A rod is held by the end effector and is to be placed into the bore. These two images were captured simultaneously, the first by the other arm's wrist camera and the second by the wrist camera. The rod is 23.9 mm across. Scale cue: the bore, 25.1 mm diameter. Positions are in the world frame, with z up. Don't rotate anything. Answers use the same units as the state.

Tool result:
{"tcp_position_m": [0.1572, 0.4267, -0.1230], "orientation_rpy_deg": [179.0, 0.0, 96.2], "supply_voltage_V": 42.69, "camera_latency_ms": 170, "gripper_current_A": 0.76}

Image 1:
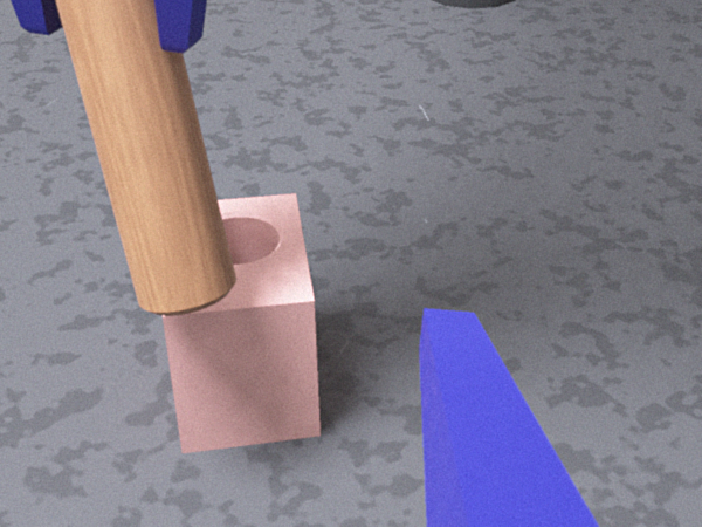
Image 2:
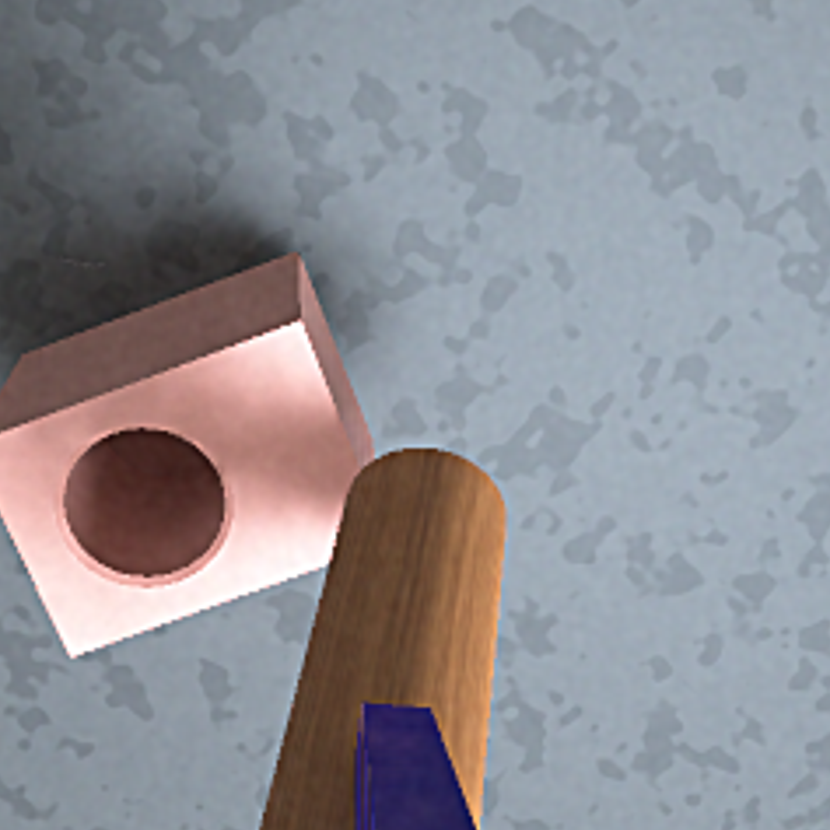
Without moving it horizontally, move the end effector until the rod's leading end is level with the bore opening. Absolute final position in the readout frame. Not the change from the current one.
[0.1572, 0.4267, -0.1341]
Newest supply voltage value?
42.69 V
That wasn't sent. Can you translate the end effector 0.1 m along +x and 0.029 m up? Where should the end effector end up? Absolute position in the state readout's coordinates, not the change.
[0.2572, 0.4267, -0.0940]
